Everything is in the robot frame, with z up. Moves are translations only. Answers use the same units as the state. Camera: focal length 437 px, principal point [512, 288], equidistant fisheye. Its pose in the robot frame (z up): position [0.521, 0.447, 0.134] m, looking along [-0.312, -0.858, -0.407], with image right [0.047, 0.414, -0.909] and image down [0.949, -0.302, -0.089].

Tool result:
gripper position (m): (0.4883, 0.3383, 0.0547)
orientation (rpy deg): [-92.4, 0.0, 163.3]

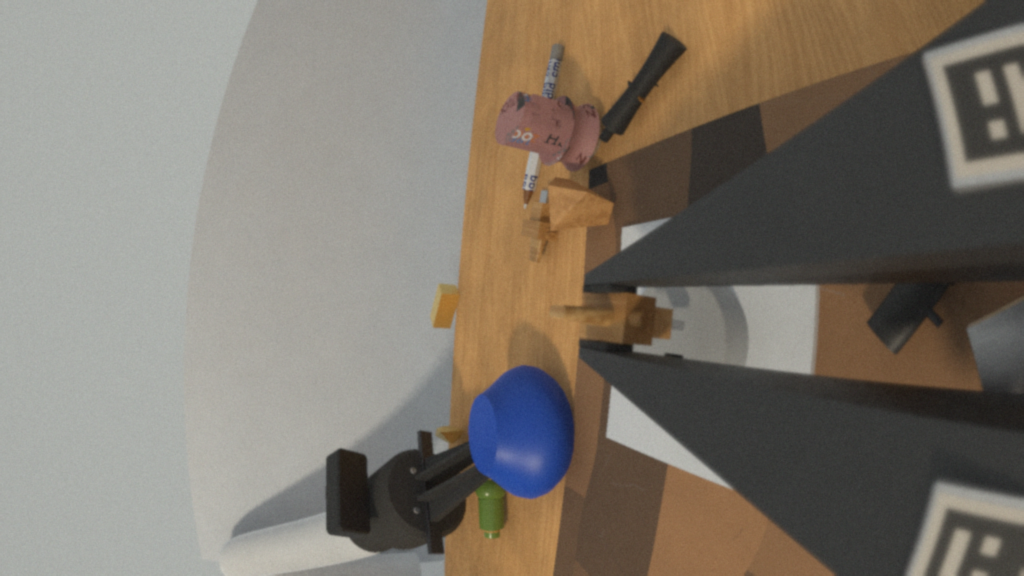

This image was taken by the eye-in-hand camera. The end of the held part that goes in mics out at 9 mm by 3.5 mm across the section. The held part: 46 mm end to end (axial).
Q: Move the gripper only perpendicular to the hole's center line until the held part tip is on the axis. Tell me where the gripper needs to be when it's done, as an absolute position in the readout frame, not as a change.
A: (0.4985, 0.3277, 0.0547)
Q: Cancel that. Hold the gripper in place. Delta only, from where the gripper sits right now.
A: (0.0000, 0.0000, 0.0000)
